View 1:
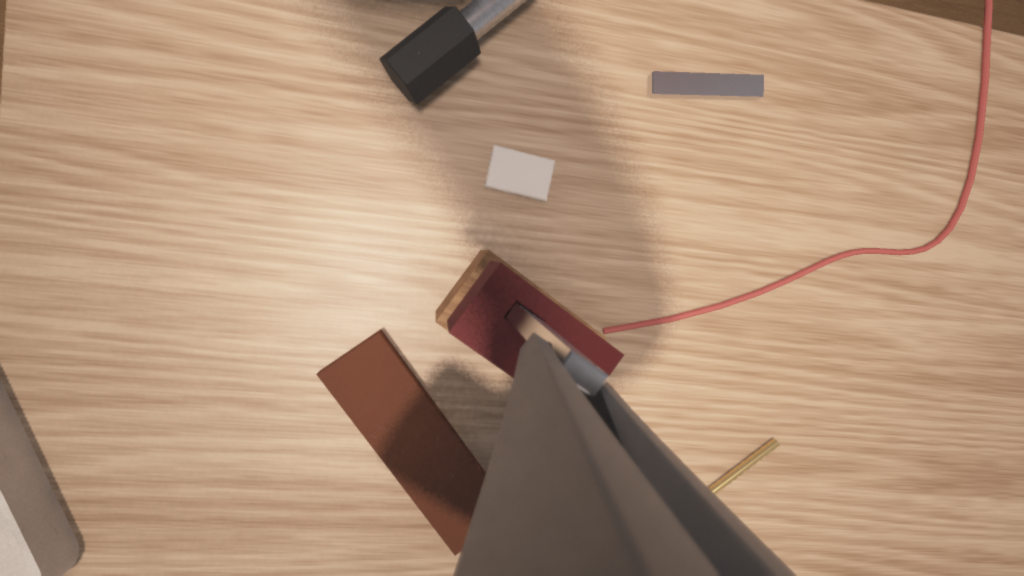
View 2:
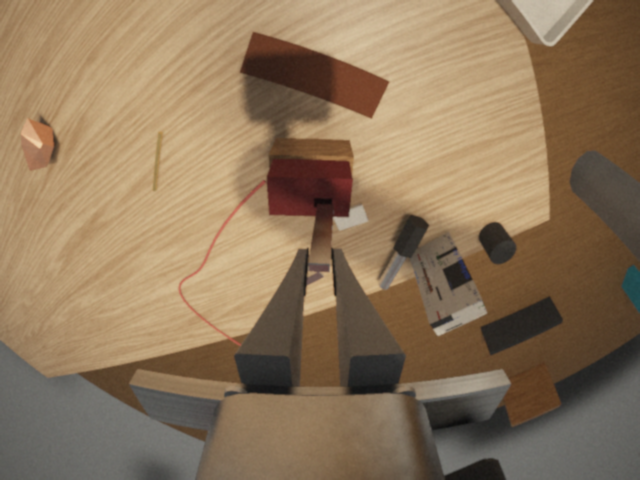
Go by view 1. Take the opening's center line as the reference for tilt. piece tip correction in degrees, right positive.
2
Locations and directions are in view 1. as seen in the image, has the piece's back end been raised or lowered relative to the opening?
it's been lowered.
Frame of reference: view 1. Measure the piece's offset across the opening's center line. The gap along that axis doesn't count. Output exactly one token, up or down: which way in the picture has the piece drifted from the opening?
up
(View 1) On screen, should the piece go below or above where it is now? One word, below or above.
below
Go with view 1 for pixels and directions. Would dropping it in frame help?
Yes
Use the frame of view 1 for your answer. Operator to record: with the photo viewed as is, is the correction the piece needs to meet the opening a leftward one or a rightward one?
Rightward
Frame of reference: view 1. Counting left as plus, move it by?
-1.1 mm
